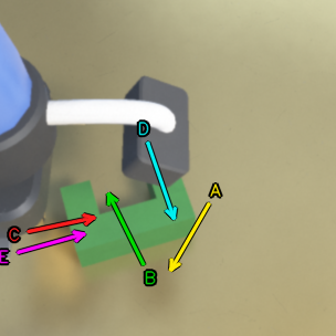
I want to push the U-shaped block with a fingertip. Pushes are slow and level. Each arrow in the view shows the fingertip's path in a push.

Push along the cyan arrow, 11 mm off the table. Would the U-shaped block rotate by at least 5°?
Yes
